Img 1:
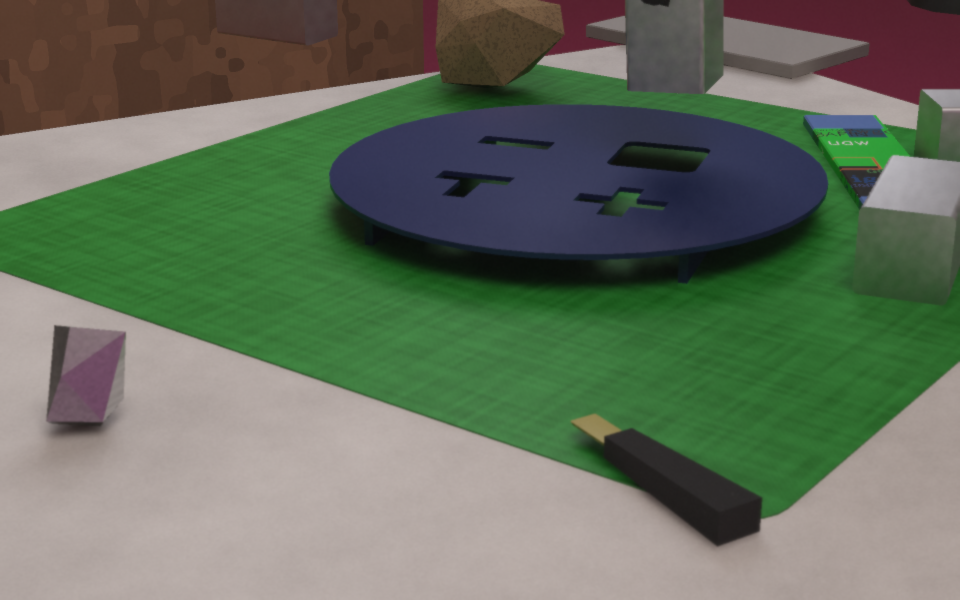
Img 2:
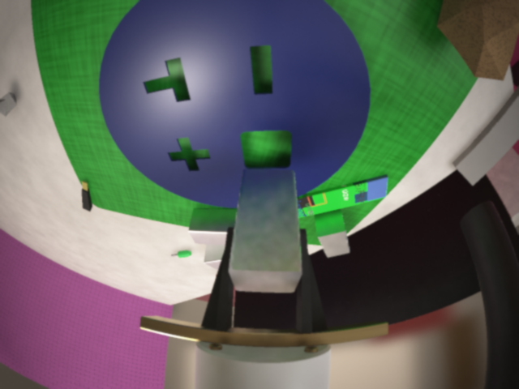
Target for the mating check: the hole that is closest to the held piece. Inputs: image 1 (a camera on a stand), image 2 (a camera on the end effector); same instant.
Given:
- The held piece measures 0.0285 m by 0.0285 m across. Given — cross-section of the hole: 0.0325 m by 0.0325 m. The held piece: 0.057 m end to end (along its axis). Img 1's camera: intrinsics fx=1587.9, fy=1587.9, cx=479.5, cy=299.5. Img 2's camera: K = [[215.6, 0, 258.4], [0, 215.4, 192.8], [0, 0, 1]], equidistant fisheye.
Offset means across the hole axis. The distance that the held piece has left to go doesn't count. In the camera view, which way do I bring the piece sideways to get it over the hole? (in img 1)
To the left
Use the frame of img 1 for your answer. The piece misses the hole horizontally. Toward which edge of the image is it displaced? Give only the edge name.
right
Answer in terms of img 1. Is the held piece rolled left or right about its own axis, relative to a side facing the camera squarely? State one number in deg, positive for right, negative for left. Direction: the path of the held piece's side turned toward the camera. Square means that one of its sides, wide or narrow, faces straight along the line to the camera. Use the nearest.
-16
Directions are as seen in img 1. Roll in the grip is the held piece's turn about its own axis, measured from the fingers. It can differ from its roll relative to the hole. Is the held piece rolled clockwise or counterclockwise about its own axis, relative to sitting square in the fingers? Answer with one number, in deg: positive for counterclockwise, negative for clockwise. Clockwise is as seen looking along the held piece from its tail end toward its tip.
0
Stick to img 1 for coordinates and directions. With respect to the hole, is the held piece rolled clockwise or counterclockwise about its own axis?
Clockwise
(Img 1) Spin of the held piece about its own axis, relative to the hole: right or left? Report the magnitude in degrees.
Left, 3 degrees
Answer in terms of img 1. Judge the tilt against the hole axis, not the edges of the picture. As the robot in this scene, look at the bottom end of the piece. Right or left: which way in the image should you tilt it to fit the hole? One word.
left
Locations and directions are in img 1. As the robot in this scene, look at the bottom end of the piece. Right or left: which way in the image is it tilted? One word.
right
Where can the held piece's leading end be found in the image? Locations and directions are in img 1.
[675, 82]
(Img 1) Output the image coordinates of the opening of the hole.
[659, 156]
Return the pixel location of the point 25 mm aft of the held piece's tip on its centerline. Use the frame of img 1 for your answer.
[674, 13]
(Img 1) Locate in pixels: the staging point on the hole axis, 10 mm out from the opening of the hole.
[660, 129]
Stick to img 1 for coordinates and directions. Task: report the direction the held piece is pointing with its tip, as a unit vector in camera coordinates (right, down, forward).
[0.06, 0.93, 0.37]
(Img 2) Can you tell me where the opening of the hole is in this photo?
[266, 151]
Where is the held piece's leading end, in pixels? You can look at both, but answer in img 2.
[268, 187]
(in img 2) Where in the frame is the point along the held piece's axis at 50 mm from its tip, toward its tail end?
[265, 267]
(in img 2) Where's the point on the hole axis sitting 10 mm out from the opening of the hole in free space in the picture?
[266, 161]
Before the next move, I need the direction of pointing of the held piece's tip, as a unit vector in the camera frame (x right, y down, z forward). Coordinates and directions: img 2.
[0.05, -0.74, 0.68]
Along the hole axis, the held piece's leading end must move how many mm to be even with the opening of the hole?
27.8 mm
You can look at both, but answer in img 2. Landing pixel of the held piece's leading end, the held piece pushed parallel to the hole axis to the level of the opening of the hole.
[268, 156]
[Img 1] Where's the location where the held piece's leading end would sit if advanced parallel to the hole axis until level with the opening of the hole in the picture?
[672, 157]
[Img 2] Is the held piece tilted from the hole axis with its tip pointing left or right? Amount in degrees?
Right, 1 degree
